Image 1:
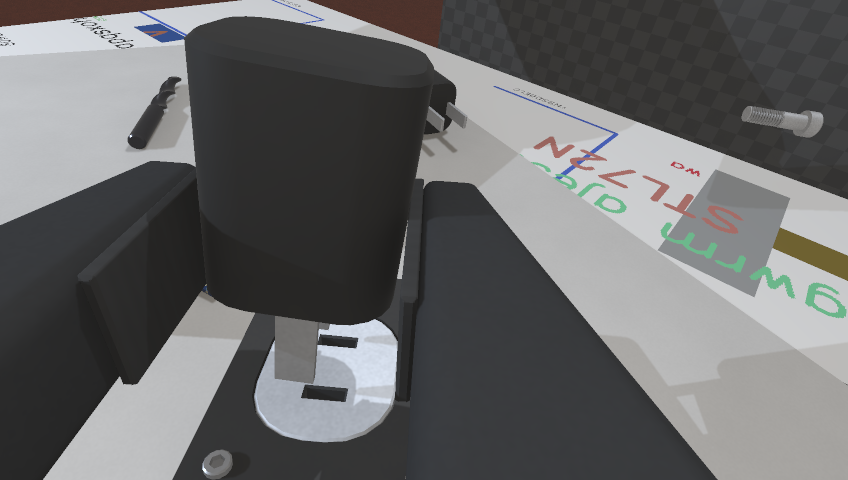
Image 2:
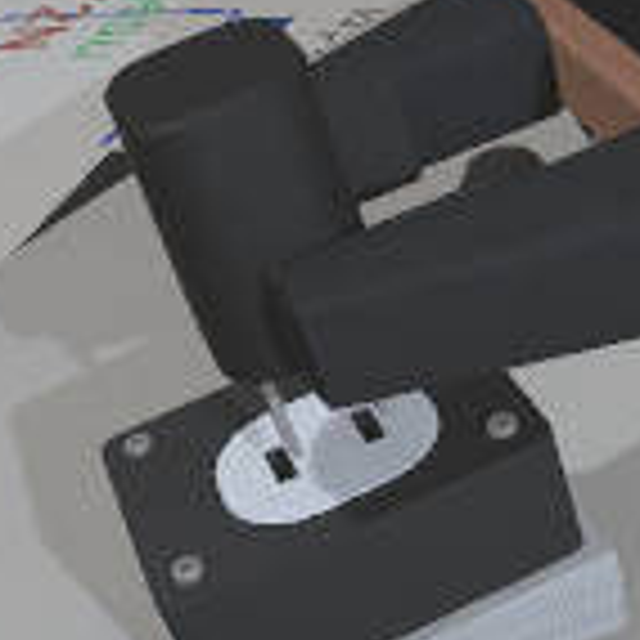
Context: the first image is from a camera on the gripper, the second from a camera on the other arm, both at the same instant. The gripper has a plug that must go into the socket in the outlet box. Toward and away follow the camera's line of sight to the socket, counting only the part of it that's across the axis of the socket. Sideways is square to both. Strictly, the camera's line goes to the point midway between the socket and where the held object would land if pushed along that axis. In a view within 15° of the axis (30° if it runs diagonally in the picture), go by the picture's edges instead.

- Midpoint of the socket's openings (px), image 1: [331, 365]
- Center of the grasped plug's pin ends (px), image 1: [304, 351]
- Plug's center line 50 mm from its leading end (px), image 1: [321, 57]
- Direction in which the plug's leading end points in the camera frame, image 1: [-0.18, 0.83, 0.52]
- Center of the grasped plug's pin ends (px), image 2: [337, 425]
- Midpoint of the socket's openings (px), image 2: [324, 444]
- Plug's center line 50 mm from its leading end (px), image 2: [204, 81]
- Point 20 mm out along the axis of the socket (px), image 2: [278, 326]
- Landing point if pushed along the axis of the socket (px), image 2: [348, 456]
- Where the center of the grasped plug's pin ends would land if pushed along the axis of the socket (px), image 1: [305, 371]
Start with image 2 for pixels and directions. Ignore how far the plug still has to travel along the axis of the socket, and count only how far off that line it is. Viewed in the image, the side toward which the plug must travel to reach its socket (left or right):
Left
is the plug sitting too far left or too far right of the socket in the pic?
too far right
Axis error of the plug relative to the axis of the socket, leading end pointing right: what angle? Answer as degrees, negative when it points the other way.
1
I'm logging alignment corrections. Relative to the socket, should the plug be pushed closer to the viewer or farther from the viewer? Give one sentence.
It should be pushed farther from the viewer.
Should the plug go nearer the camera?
No
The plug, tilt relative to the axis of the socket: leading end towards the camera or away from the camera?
Towards
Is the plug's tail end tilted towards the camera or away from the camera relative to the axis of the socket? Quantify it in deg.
Away, 4°
